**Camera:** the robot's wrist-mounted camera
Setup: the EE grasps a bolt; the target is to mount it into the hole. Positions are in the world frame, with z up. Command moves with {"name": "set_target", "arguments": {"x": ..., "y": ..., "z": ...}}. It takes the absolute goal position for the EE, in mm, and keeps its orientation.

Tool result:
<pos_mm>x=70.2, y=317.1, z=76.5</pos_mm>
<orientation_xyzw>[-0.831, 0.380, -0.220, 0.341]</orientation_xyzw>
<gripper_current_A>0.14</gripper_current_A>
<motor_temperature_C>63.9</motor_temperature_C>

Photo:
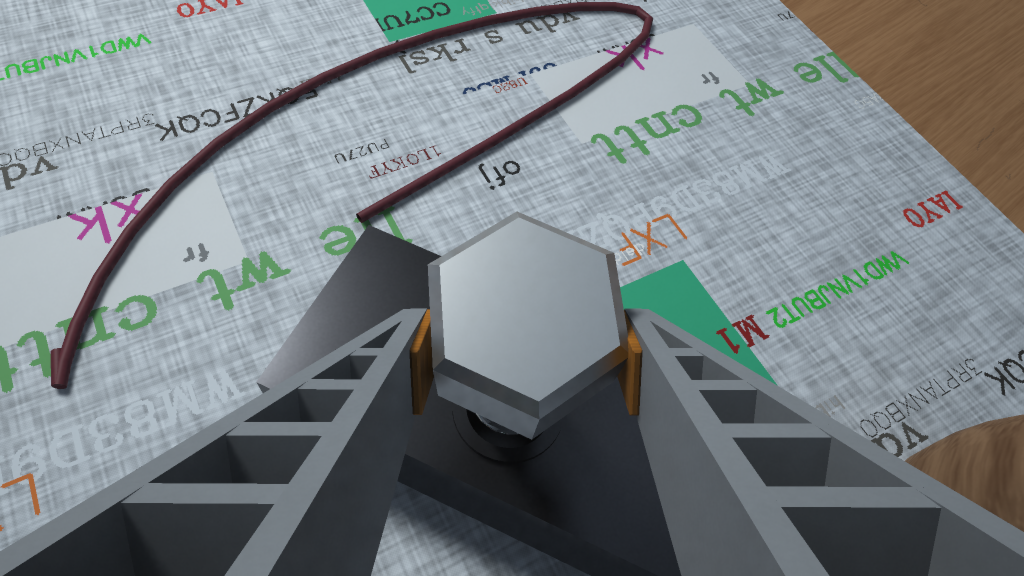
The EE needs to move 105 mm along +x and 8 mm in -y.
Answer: {"name": "set_target", "arguments": {"x": 175.2, "y": 309.1, "z": 76.5}}
